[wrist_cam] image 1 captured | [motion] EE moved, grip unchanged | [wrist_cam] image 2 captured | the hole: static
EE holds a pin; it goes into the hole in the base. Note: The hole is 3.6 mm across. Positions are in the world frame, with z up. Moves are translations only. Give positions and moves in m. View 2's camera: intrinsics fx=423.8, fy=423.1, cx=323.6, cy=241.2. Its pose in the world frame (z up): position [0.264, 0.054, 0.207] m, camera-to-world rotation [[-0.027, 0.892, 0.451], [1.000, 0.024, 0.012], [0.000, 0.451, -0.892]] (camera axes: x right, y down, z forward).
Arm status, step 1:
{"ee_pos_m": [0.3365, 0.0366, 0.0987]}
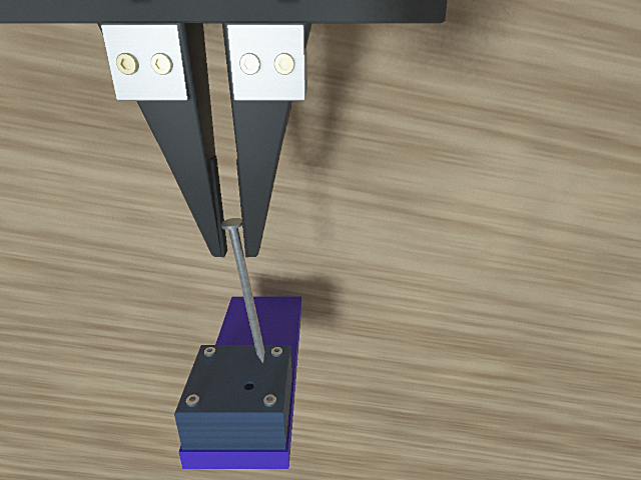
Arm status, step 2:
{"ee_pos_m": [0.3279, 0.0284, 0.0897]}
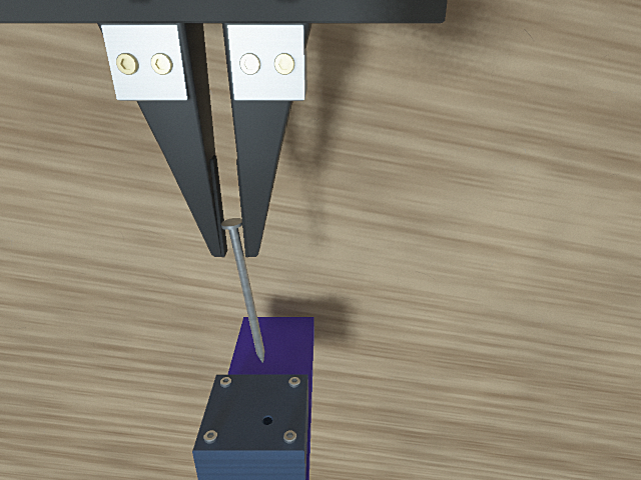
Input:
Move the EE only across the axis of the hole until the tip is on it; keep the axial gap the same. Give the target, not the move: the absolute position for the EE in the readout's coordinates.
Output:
[0.3279, 0.0283, 0.0897]
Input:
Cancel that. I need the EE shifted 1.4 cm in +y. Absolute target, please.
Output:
[0.3279, 0.0424, 0.0897]
